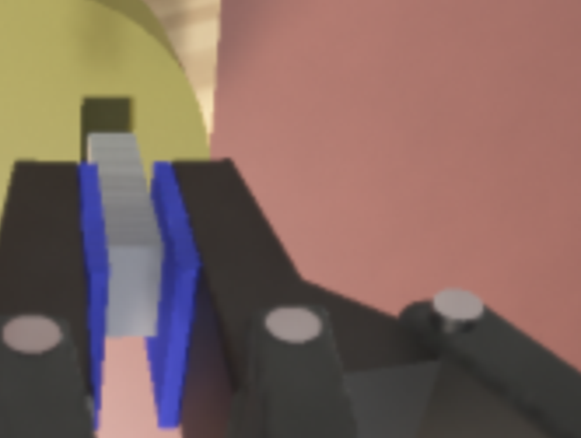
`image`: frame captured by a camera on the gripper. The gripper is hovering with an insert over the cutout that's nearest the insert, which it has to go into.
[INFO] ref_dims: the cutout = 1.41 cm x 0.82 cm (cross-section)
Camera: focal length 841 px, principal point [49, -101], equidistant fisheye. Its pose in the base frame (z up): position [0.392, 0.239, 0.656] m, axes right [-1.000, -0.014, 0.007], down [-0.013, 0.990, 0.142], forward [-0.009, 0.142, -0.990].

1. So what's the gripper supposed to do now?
It's lined up and straight, so slide it straight in.

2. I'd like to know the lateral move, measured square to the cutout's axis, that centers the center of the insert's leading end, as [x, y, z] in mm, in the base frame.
[-0.3, -0.4, 0.0]

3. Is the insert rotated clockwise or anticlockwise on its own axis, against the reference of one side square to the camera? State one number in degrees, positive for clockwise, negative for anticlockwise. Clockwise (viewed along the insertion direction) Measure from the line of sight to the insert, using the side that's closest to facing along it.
10.5

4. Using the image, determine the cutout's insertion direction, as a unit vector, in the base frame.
[0.00, 0.00, -1.00]

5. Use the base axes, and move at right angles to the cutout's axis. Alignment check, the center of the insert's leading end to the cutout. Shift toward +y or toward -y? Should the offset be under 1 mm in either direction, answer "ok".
ok
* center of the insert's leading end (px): [109, 172]
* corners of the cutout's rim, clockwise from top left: [81, 95], [135, 95], [131, 178], [79, 178]
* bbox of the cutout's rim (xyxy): [79, 95, 135, 178]
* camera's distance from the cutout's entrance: 13.1 cm
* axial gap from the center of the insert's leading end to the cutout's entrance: 11.0 mm
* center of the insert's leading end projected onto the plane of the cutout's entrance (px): [104, 140]
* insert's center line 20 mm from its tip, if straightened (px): [121, 245]
